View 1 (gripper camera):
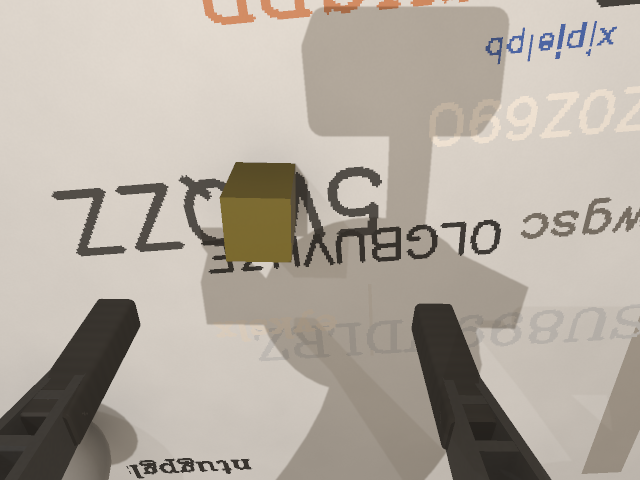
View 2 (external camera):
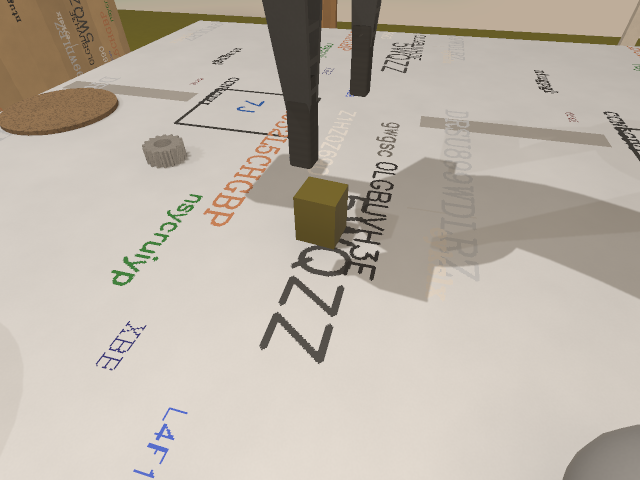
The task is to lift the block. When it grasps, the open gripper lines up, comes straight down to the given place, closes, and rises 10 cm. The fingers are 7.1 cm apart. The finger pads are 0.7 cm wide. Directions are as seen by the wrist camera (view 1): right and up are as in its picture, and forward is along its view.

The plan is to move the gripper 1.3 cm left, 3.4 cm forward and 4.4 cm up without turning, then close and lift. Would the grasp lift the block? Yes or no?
No
